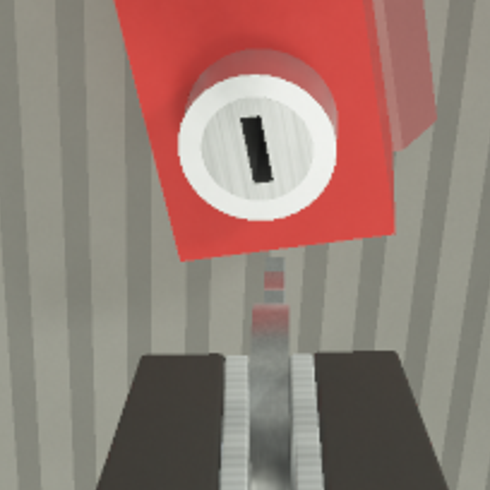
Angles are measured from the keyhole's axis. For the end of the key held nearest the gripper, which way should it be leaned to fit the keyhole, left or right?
left

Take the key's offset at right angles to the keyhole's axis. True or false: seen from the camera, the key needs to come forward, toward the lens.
False

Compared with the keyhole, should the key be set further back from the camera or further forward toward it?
Further back

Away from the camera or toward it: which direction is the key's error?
Toward the camera.

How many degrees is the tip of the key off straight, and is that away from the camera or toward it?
8.0°, away from the camera

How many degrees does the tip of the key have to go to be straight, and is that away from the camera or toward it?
8.0°, toward the camera

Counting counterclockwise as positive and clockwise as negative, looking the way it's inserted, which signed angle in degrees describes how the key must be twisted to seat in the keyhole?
9.2°

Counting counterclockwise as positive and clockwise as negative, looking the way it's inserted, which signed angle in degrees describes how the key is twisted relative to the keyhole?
-9.2°

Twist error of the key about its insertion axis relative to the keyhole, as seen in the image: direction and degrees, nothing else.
clockwise 9.2°

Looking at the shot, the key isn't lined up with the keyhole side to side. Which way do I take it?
Left

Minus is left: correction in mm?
-4.2 mm

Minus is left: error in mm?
4.2 mm
